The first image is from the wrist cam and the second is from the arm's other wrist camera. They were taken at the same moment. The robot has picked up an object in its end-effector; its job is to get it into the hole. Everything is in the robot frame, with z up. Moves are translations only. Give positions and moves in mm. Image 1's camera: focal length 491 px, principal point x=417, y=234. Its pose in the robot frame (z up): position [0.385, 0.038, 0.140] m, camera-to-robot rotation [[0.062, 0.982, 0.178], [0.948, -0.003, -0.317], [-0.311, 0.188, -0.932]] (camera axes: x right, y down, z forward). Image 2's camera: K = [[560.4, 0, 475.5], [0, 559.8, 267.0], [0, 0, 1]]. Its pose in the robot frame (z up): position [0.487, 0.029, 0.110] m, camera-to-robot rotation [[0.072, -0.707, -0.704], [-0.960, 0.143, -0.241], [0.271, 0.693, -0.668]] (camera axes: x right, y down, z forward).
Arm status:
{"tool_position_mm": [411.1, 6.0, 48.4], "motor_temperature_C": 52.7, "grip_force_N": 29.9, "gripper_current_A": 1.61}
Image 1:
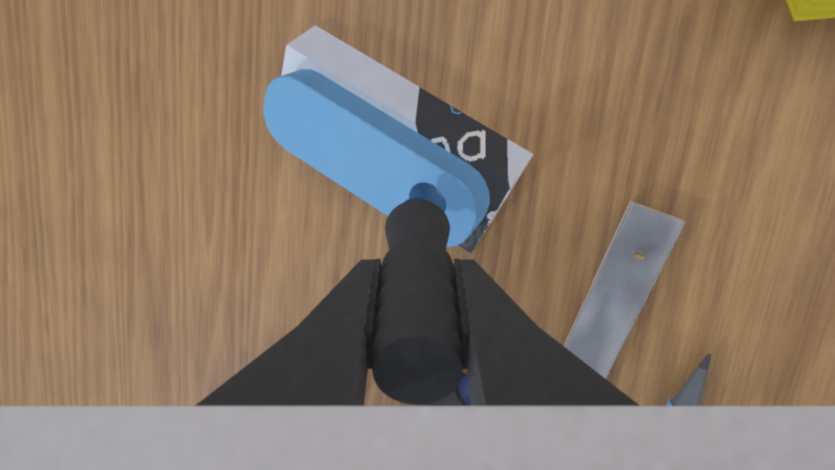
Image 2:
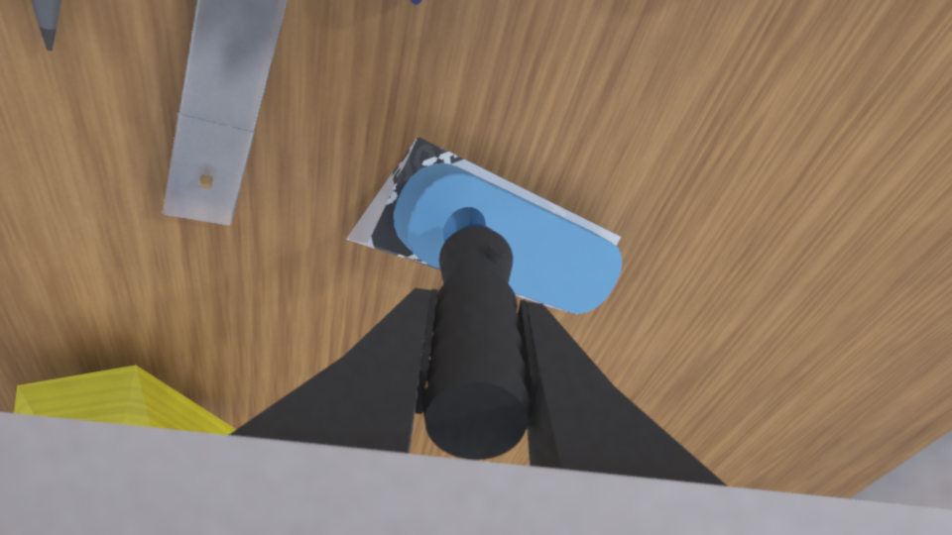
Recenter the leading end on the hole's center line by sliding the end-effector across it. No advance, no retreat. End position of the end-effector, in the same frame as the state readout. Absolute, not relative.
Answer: [411.1, 4.4, 48.1]

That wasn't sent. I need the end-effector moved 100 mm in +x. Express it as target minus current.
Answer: [100.0, 0.0, 0.0]
